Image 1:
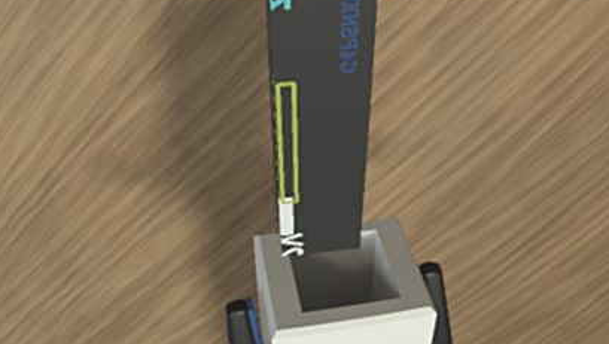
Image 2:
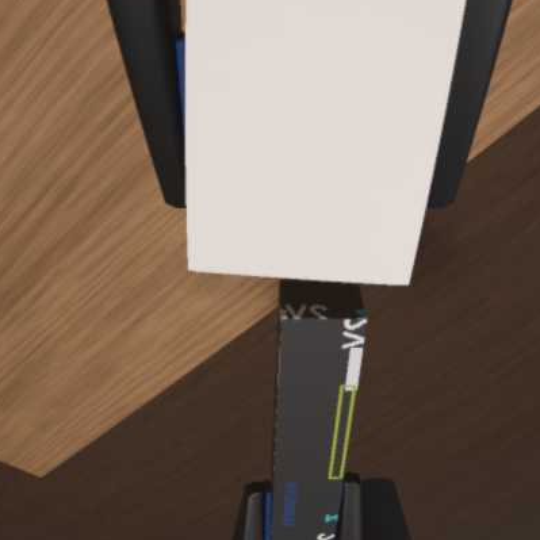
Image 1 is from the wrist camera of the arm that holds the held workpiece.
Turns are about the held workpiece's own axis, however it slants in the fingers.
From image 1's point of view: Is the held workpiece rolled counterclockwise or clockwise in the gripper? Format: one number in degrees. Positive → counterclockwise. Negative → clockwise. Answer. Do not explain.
8
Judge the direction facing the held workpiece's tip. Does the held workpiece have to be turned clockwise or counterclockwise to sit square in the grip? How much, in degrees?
Counterclockwise, 8°
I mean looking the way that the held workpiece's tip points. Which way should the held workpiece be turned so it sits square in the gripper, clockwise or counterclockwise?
Clockwise
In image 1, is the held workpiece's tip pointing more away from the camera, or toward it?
Away
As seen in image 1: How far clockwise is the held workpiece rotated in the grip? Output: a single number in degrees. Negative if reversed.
-8
